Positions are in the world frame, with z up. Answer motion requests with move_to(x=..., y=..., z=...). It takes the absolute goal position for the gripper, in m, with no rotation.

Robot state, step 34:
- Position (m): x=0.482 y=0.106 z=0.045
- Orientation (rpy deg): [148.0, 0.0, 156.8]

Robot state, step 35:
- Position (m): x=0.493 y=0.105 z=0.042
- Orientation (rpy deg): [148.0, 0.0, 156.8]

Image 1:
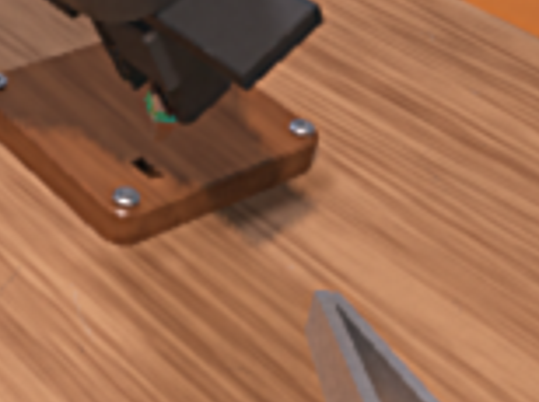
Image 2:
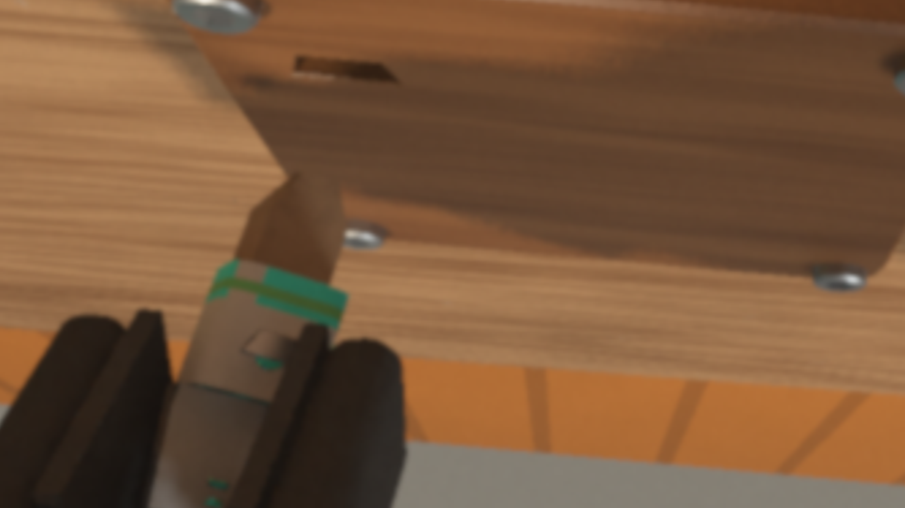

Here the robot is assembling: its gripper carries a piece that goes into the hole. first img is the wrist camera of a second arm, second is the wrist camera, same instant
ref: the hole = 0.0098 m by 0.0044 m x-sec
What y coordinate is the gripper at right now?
0.105 m
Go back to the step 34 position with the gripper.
move_to(x=0.482, y=0.106, z=0.045)
